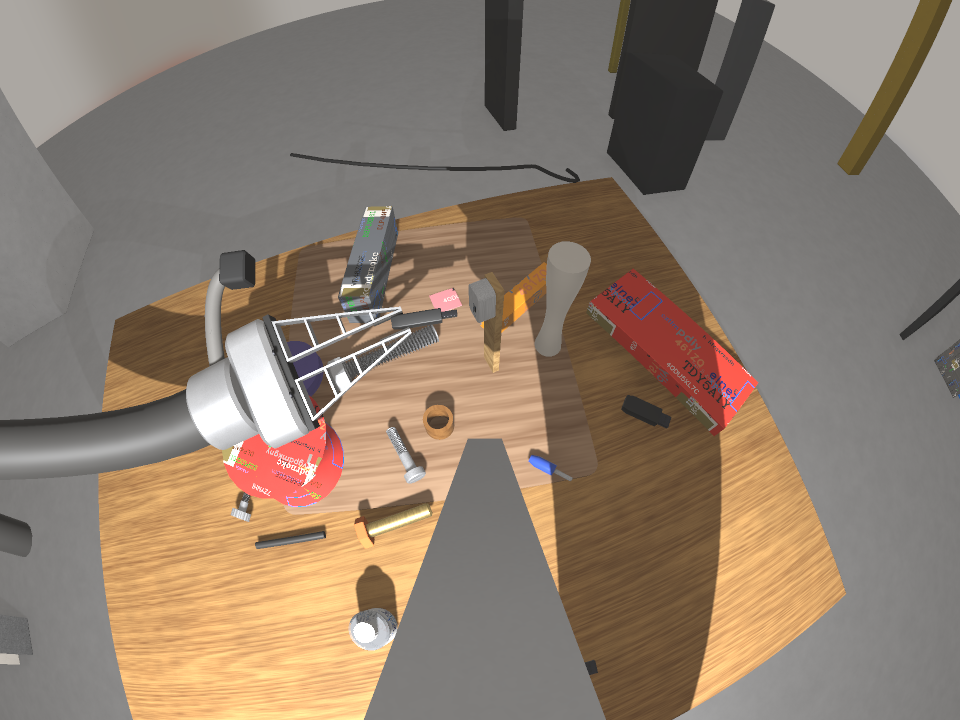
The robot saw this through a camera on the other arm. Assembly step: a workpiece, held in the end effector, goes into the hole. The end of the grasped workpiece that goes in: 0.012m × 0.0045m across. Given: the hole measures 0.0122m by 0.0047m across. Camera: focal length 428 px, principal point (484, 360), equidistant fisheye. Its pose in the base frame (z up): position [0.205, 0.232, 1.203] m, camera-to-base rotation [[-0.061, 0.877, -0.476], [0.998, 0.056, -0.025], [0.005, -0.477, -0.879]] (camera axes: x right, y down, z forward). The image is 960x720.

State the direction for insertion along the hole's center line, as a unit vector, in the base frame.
[-0.50, 0.87, 0.00]
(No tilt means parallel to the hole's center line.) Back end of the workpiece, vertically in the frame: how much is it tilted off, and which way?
13.3°, up
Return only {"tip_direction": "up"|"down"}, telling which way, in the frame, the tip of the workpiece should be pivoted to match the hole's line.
{"tip_direction": "up"}
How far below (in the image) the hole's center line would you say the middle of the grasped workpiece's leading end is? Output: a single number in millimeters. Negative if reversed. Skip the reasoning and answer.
-2.7
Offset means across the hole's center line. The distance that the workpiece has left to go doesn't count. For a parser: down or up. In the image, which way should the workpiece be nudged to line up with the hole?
down
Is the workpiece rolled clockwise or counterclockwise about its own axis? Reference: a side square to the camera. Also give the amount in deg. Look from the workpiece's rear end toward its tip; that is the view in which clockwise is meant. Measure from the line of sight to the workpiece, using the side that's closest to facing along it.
Hard to tell from this view: somewhere between 10.0 deg clockwise and 21.0 deg counterclockwise. A closer look or another angle would help.
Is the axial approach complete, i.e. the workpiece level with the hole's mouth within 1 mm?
No
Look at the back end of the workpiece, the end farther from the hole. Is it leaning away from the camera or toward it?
Away
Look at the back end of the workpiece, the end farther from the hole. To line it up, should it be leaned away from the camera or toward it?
Toward it
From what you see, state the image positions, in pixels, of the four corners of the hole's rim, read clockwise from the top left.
(473, 303), (475, 307), (475, 316), (473, 312)
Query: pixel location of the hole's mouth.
(474, 309)
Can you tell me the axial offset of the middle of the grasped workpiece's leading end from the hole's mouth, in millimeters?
13.5
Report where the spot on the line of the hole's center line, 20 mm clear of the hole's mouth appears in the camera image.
(451, 319)
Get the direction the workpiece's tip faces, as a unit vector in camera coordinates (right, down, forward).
[0.98, -0.16, 0.10]
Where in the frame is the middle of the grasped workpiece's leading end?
(456, 313)
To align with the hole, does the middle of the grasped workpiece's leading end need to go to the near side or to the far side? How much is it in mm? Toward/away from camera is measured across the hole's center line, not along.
Unclear from this view: somewhere between 10.0 mm to the near side and 4.0 mm to the far side. I'd look again from closer, or from another side.
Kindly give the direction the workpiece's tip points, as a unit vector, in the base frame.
[-0.25, 0.97, -0.01]
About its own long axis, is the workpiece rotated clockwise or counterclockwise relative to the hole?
Clockwise
